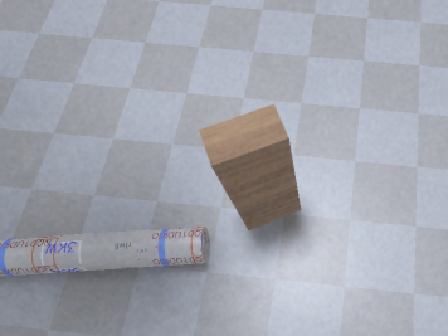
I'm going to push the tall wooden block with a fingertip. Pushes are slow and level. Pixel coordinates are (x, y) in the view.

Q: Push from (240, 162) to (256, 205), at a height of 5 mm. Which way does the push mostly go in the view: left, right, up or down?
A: down

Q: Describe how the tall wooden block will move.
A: It slides, and turns counterclockwise by about 40° (seen from above).
